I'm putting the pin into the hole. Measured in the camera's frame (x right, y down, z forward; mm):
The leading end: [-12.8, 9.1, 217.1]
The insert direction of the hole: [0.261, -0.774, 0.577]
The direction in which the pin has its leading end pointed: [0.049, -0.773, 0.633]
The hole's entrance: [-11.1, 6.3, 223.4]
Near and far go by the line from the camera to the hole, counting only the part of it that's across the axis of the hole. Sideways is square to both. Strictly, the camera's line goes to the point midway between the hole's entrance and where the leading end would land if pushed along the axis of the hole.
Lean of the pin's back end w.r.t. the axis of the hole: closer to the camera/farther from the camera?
Closer
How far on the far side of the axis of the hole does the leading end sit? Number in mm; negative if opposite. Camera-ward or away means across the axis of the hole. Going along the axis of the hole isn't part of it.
-3.3
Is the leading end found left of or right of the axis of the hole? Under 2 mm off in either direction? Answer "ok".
ok
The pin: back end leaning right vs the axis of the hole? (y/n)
Yes
